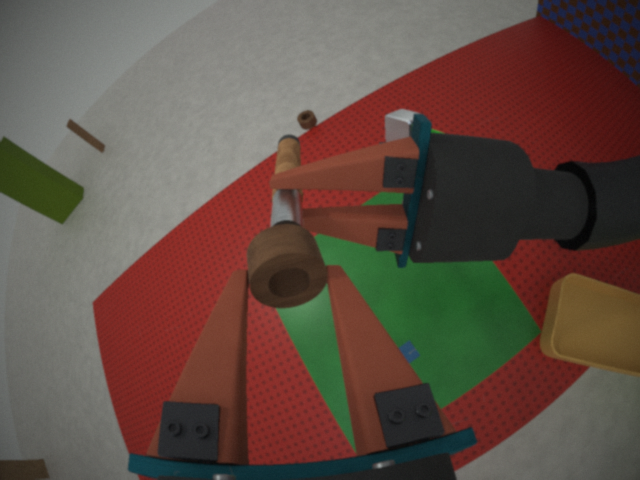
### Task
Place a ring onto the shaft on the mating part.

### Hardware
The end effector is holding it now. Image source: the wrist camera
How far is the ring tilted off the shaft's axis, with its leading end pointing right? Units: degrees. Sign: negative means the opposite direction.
-9.6
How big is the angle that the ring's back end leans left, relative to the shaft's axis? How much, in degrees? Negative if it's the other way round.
-9.6
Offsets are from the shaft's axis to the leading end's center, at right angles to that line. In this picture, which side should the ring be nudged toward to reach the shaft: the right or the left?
It should be nudged toward the right.
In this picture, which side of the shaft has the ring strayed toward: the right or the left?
It has strayed toward the left.
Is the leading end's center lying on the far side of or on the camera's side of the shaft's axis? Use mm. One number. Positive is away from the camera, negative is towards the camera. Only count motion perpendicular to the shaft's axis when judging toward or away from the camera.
0
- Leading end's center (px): (282, 253)
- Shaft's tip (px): (286, 233)
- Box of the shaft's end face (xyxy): [269, 220, 304, 246]
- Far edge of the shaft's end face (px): (286, 246)
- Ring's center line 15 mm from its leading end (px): (287, 276)
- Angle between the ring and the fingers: 7.3 degrees
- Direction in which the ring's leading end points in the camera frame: [-0.25, -0.62, 0.75]
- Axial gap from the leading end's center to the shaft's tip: 14 mm
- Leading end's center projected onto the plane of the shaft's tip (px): (282, 234)
